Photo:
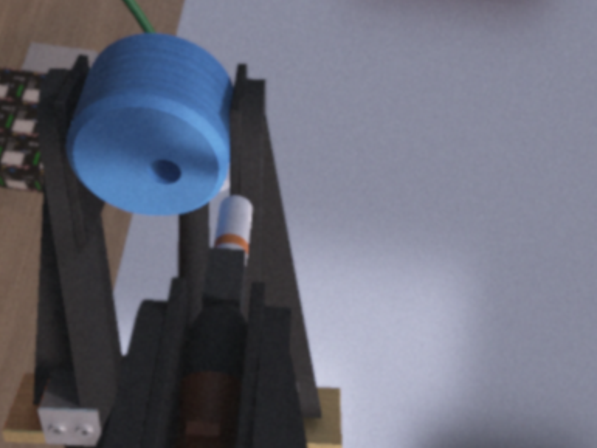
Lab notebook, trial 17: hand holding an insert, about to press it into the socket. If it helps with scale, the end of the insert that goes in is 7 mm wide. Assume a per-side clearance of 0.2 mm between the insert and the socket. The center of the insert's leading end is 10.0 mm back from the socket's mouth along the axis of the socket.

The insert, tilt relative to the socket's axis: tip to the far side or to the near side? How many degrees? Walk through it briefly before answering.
Tip at (235, 206)
50 mm back along its center line: (209, 416)
If it were straight, that would be at (212, 416)
The difference has a component of 0.2 px to the near side
At about 3.04 px/mm, that's 0.2 / 3.04 = 0.1 mm
Its back end leans asin(0.1 / 50) = 0° that way
Answer: 0°

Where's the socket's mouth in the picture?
(164, 172)

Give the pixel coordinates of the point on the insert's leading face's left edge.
(219, 204)

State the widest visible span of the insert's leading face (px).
33 px

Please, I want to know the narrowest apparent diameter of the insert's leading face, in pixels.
23 px

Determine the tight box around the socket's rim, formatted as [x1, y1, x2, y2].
[147, 159, 181, 184]

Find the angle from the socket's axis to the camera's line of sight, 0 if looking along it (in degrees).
44°

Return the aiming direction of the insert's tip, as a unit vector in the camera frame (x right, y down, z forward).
[0.04, -0.73, 0.68]

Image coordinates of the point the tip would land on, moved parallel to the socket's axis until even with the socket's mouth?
(239, 174)

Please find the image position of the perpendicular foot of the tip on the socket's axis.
(157, 204)
